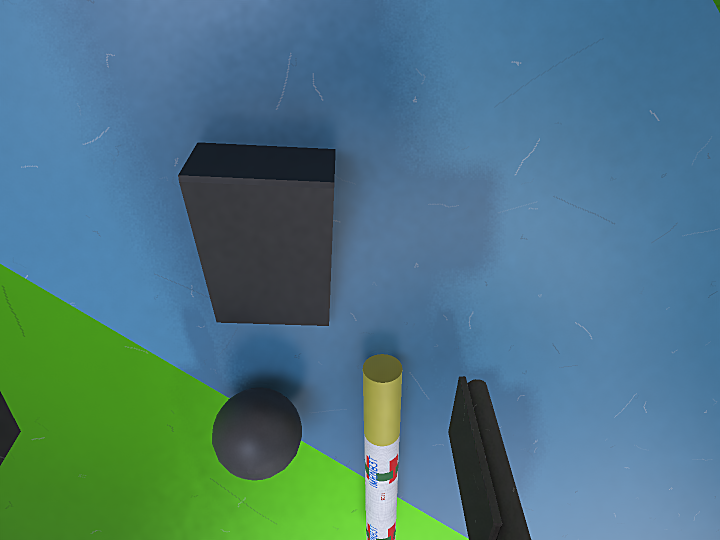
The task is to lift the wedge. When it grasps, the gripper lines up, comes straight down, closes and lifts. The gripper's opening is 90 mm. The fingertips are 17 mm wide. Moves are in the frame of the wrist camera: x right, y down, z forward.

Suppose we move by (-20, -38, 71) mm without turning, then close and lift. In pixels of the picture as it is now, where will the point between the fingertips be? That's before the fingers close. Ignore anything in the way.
(222, 237)

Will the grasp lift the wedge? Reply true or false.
true

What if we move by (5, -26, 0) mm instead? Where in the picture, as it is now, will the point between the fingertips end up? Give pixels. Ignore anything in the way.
(257, 278)

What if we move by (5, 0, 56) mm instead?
(293, 358)

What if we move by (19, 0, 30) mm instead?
(336, 374)

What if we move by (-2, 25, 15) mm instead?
(239, 496)

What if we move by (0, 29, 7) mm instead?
(240, 528)

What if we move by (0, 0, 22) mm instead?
(254, 381)

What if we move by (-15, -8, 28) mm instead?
(200, 344)
